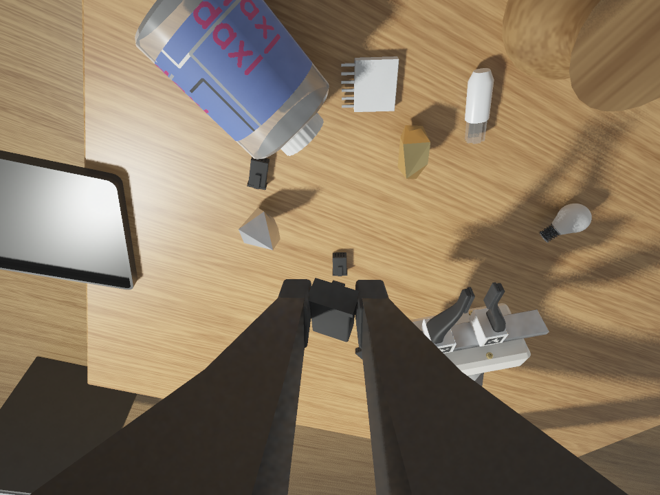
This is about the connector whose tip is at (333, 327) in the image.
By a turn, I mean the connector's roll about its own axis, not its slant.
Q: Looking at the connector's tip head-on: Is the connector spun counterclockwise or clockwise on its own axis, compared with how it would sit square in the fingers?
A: Counterclockwise
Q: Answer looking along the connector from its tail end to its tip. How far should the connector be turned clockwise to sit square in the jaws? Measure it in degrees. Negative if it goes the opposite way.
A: -19
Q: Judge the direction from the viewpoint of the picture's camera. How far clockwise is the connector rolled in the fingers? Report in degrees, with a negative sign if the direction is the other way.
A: 19
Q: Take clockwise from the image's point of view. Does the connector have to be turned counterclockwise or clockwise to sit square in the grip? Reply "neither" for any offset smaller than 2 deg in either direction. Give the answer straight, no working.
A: Counterclockwise
